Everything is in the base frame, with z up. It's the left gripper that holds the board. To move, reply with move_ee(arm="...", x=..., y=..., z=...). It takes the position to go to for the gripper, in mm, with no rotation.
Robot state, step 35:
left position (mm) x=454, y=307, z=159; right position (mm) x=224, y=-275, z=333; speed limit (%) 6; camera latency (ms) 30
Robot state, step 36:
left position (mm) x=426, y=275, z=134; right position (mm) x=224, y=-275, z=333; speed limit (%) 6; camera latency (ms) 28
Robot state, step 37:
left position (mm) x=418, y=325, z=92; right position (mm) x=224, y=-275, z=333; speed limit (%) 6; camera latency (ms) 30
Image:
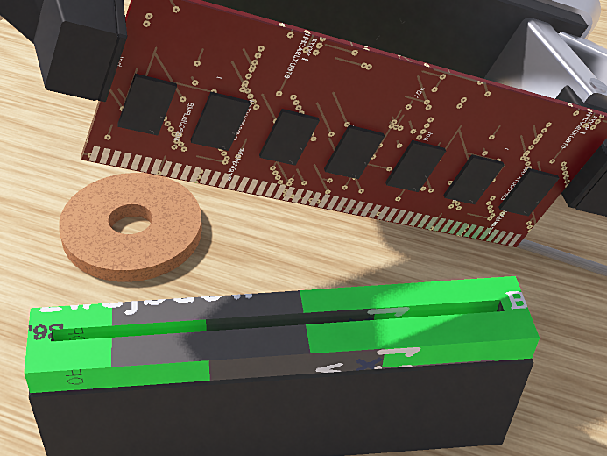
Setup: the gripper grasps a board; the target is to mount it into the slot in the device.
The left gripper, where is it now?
x=418, y=325, z=92

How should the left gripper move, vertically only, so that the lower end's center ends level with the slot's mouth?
move_ee(arm="left", x=418, y=325, z=64)

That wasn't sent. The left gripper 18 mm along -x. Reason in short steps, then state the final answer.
Now at x=418, y=325, z=92
Move by x=-18, y=0, z=0
x: 418 - 18 = 400
y: 325 + 0 = 325
z: 92 + 0 = 92
So: move_ee(arm="left", x=400, y=325, z=92)
